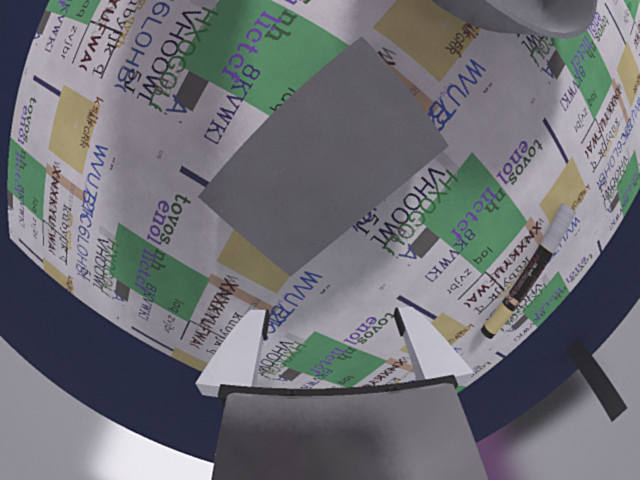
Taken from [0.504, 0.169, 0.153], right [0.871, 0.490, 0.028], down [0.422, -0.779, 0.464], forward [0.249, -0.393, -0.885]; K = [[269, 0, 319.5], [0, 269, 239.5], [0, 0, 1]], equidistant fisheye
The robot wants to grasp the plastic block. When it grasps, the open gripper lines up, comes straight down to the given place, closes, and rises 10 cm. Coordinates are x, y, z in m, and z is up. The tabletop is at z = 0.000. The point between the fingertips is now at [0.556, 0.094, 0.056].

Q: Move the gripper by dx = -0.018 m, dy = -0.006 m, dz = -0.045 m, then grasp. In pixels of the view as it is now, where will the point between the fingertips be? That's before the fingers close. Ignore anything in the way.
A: [298, 259]

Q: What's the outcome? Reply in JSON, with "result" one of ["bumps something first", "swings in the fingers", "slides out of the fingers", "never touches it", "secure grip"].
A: {"result": "never touches it"}

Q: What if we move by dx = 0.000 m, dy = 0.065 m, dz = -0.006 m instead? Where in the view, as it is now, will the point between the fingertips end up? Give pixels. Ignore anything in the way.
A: [409, 198]

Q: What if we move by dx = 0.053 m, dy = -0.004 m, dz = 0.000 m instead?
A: [406, 345]

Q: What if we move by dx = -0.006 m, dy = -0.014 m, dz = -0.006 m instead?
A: [308, 318]

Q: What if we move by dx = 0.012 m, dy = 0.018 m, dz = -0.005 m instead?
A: [371, 291]

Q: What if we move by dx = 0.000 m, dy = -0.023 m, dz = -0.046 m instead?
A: [310, 288]

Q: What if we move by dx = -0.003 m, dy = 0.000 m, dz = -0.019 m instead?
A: [326, 288]

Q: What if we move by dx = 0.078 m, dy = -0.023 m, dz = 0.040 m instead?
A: [431, 423]
